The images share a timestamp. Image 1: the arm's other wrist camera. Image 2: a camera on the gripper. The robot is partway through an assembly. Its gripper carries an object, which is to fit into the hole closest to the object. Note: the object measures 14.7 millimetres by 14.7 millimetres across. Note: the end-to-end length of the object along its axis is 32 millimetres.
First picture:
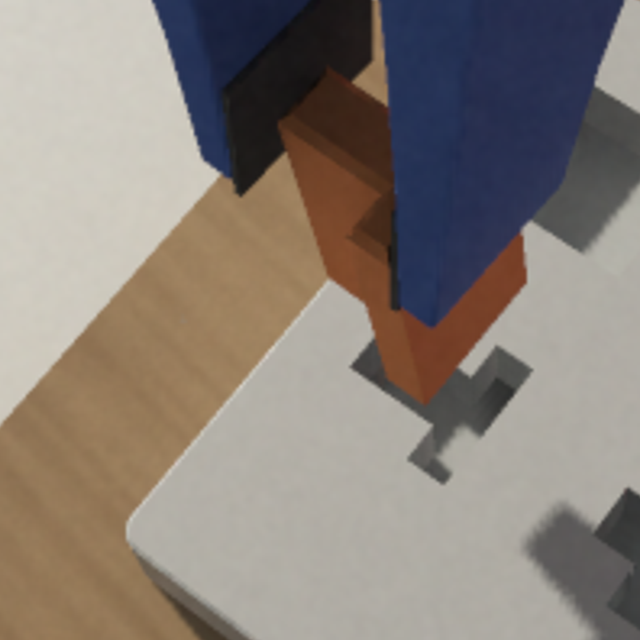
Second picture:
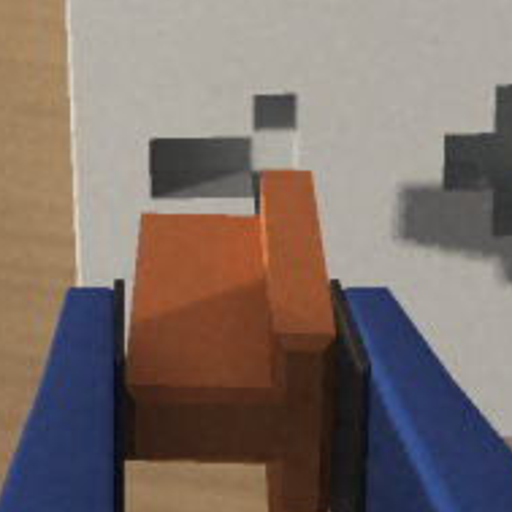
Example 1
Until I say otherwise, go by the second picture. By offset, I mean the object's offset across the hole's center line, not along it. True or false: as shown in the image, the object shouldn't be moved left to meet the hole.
True
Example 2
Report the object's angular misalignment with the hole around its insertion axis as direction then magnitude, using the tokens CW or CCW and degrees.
CW 1.8
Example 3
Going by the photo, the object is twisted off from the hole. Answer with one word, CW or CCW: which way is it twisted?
CW
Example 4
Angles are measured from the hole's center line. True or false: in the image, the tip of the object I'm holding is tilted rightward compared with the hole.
True
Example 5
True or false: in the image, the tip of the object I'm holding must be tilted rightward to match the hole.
False
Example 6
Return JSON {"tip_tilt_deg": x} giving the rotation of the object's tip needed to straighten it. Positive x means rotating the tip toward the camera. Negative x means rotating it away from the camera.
{"tip_tilt_deg": -2.8}
